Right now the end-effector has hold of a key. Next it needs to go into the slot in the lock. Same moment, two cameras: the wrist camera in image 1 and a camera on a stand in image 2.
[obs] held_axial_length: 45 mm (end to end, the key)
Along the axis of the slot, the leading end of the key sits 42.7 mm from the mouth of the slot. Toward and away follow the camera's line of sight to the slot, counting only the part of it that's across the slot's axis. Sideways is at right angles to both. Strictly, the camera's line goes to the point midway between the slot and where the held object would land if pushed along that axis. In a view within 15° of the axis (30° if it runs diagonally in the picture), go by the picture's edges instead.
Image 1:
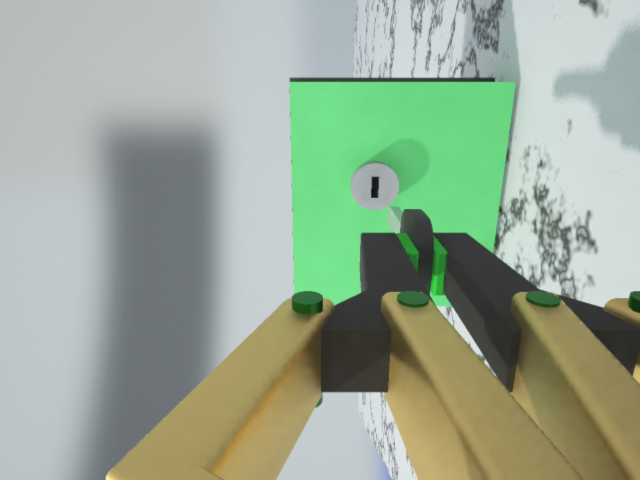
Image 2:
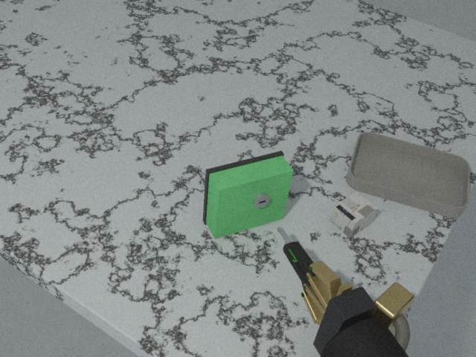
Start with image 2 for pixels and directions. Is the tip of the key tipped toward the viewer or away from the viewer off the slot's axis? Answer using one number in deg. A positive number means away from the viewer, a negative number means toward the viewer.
-1
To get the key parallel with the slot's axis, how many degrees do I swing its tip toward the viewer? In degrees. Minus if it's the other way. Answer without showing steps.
-1
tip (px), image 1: (391,217)
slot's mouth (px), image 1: (375,187)
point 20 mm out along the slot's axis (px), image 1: (381,199)
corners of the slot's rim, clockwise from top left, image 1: (371,176), (379,176), (378,197), (370,197)
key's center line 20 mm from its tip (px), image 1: (403,236)
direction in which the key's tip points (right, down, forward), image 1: [0.00, -0.30, 0.95]
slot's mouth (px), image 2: (262,201)
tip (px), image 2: (278,228)
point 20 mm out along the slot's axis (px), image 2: (269,213)
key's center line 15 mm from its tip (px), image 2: (284,237)
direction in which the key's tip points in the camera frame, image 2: [-0.43, -0.66, 0.61]
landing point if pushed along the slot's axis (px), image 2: (262,202)
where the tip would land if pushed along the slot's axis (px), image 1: (376,187)
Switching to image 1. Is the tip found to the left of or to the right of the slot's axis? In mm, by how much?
0.6 mm right
